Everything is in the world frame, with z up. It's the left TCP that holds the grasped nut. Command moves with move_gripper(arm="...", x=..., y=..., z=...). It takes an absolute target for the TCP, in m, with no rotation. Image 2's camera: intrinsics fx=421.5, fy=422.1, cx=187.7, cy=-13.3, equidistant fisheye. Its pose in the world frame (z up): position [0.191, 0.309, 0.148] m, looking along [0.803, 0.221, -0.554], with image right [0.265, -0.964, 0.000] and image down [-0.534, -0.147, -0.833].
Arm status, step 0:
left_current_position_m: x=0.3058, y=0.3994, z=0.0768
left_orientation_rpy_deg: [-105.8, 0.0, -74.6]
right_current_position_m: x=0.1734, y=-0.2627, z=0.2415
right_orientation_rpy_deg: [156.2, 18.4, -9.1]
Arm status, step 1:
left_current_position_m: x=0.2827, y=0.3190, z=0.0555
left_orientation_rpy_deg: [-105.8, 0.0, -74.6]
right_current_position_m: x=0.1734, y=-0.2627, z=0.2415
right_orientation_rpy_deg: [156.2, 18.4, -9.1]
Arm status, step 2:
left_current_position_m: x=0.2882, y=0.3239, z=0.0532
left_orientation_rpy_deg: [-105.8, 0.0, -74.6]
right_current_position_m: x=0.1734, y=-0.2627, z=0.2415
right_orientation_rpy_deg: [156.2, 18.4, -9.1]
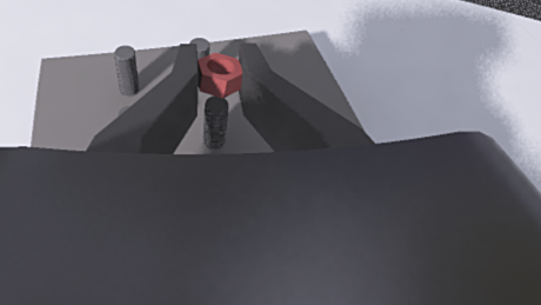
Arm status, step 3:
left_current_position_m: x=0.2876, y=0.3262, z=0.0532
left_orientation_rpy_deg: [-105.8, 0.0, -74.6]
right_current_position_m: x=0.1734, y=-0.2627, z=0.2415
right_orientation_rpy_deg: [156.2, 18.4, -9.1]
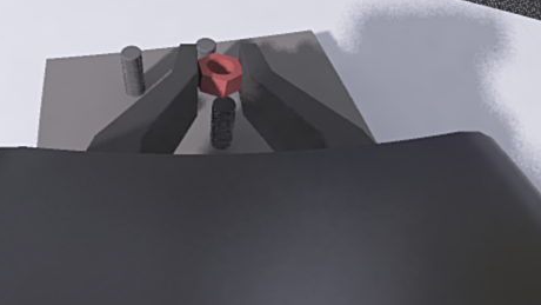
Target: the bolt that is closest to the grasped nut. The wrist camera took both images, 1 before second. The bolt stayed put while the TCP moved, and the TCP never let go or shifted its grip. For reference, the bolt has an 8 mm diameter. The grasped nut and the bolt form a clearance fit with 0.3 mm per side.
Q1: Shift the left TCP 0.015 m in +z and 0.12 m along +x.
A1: move_gripper(arm="left", x=0.4076, y=0.3262, z=0.0682)
